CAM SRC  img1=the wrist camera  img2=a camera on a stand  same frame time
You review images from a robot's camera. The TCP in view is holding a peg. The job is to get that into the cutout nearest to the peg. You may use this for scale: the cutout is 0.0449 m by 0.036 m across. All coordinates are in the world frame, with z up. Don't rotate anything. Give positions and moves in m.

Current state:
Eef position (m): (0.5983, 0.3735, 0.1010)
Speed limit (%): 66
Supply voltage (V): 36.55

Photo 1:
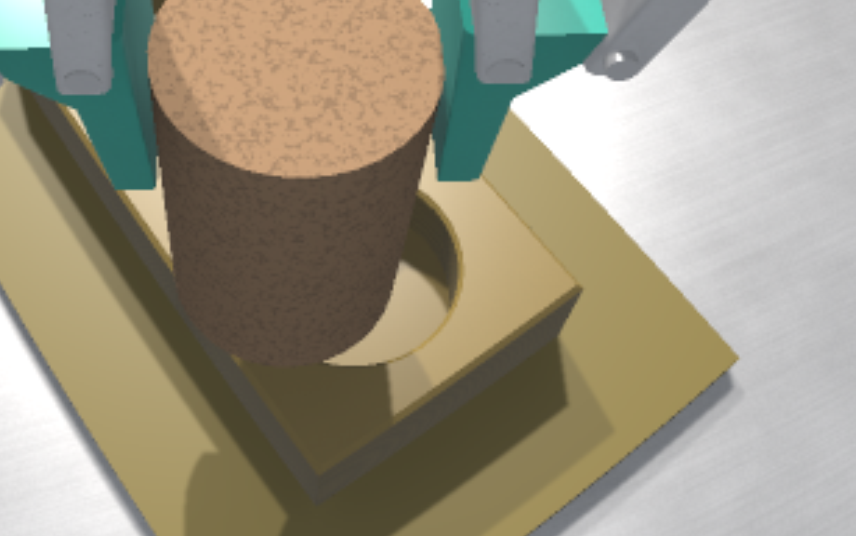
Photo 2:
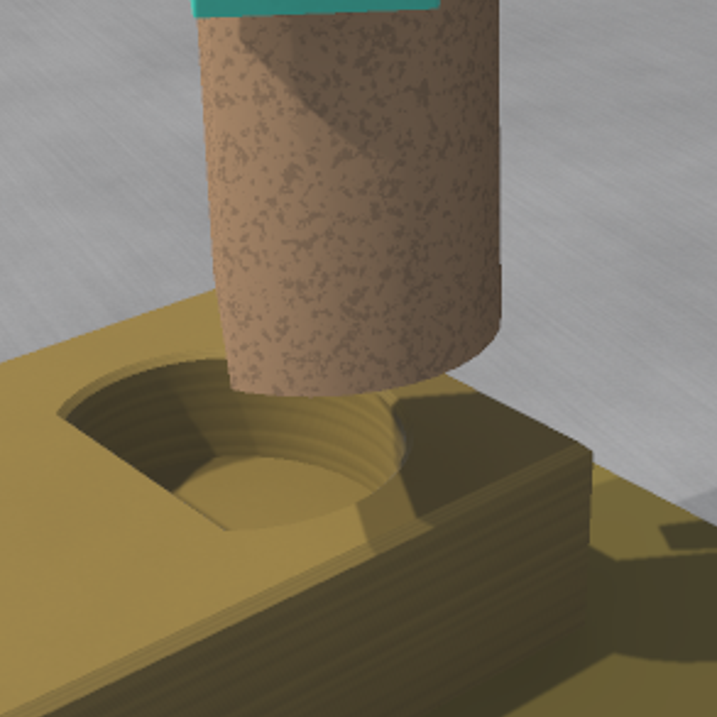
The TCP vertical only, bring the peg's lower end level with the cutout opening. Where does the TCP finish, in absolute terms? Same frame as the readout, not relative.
(0.5983, 0.3735, 0.0790)

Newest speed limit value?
66%

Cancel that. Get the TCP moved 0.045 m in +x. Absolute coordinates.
(0.6433, 0.3735, 0.1010)
